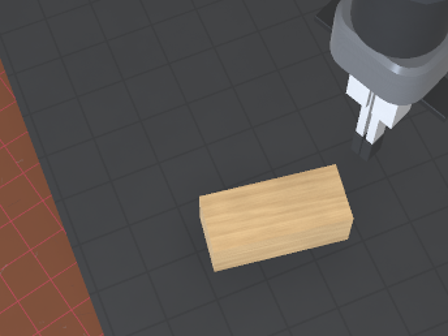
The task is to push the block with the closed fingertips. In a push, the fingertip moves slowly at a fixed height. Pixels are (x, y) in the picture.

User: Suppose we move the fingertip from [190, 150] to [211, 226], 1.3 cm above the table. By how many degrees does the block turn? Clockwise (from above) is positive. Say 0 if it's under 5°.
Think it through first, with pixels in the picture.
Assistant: In the picture, it goes mostly down.
The center of mass is at [274, 218].
The push's line passes left of the center of mass.
Pushing down, left of the center of mass, turns it counterclockwise.
Answer: -19
